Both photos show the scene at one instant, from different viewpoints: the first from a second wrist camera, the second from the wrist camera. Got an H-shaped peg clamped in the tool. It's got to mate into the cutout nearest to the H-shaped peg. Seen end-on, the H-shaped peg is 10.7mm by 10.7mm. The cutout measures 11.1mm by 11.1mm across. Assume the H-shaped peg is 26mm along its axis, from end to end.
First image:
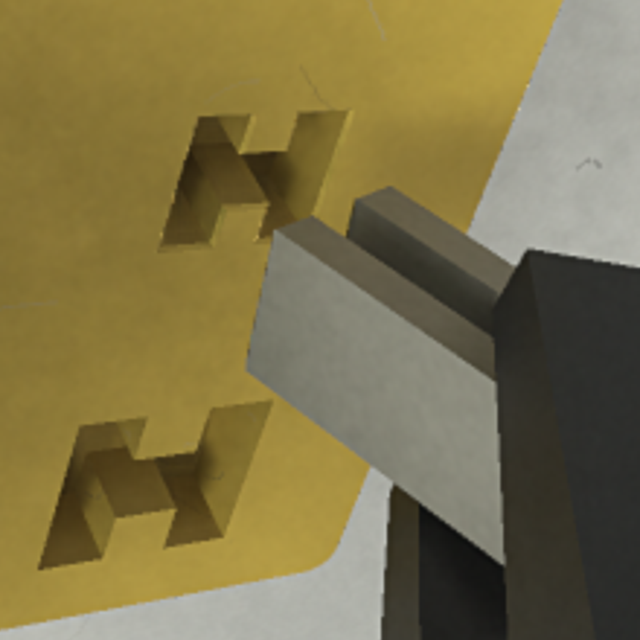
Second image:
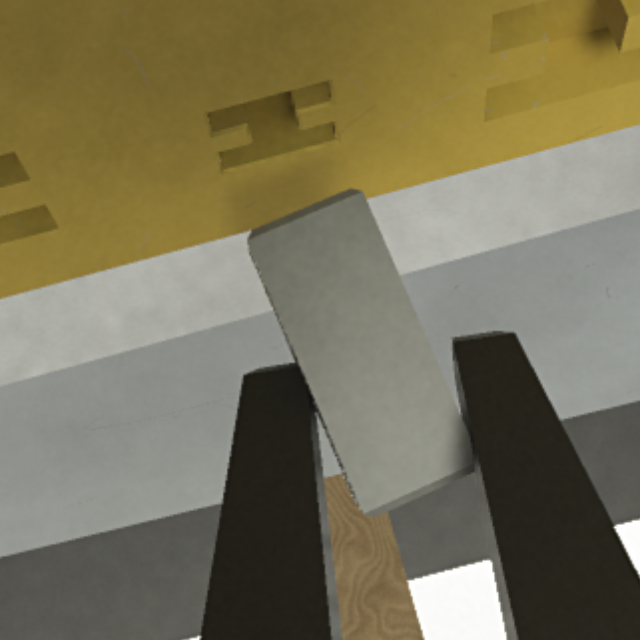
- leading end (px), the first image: (310, 271)
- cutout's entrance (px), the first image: (255, 181)
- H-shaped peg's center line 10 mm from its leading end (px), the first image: (424, 350)
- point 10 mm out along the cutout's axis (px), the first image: (315, 280)
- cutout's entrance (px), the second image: (274, 128)
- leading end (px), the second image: (300, 215)
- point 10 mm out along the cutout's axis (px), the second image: (302, 223)
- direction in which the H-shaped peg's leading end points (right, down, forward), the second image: [-0.40, -0.91, 0.10]
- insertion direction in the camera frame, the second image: [-0.27, -0.86, 0.44]
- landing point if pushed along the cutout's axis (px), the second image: (275, 129)
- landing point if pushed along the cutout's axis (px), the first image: (257, 181)
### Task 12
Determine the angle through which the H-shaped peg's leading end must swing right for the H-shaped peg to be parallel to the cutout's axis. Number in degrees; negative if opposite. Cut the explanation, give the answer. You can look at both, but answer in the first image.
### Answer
20
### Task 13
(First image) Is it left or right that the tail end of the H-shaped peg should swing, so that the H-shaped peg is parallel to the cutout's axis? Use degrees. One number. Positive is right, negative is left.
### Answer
-20
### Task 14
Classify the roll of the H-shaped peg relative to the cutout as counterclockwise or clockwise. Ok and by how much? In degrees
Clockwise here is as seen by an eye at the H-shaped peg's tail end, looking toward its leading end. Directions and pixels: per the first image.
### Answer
0°
